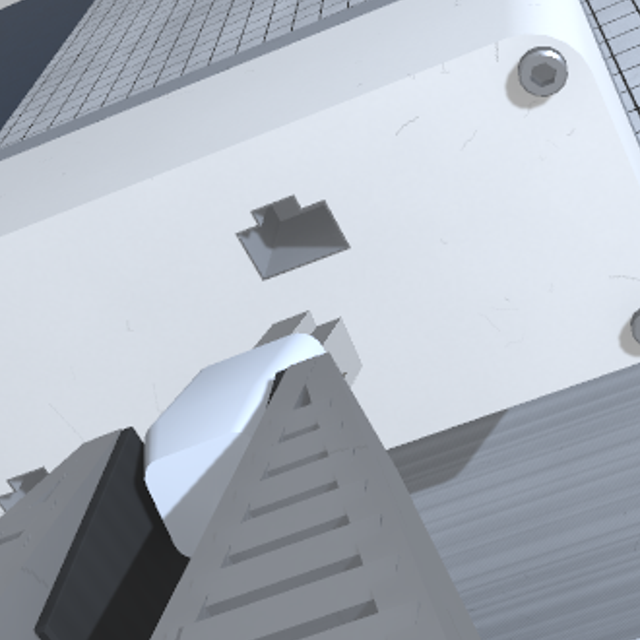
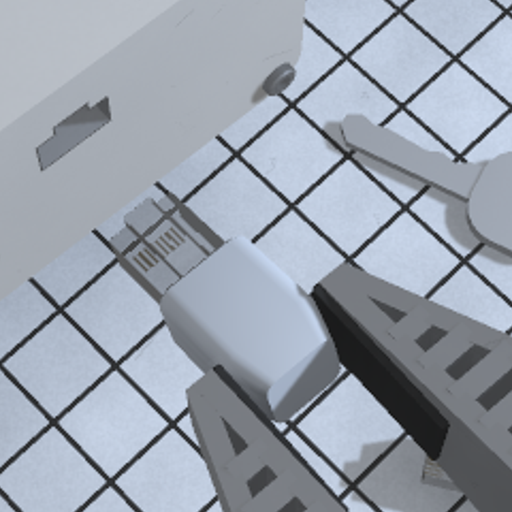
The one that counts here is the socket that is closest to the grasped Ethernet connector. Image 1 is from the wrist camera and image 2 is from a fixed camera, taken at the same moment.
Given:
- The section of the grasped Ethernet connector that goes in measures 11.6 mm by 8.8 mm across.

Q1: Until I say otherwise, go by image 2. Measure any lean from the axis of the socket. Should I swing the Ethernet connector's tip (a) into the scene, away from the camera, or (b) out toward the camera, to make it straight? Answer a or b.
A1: b
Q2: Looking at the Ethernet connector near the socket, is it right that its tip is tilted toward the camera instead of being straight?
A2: No
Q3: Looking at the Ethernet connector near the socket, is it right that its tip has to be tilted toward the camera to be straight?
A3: Yes
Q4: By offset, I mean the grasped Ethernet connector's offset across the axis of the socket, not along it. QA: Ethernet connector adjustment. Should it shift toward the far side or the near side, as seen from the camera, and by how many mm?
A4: Near side, 8.2 mm
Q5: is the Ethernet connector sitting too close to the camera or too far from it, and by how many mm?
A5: too far from the camera, 8.2 mm
